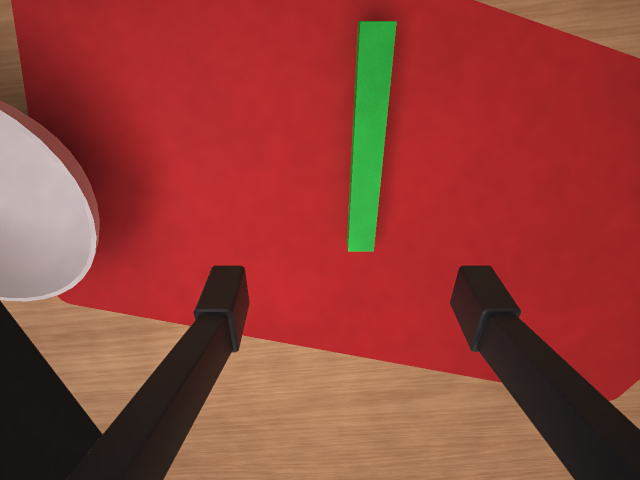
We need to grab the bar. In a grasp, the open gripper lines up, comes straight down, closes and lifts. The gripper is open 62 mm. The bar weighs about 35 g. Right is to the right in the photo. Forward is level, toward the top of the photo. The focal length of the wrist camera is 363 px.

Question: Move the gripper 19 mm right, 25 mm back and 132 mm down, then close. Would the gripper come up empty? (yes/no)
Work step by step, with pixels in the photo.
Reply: Open fingertips: (314, 183) and (410, 183)
Their height above the table: 23 mm
Way in: clear.
Between the pads: nothing. They close 10 mm short of it.
Answer: yes

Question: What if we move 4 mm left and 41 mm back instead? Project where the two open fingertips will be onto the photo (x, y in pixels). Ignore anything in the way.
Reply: (248, 373) and (419, 373)

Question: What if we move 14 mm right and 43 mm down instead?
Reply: (298, 216) and (453, 216)
